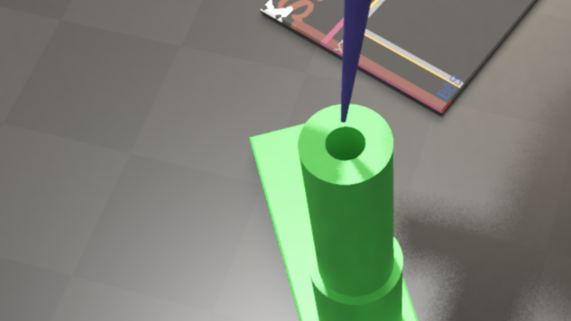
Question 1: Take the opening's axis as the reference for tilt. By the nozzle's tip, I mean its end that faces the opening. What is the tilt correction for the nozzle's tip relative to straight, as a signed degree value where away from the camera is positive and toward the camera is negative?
-2°

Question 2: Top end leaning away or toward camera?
toward

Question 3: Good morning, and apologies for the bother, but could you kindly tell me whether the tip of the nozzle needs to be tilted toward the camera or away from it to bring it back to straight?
Toward

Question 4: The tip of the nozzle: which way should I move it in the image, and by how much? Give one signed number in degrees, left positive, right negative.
-7°

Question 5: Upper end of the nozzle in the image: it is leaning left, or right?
right

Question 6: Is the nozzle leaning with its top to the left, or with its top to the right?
Top to the right
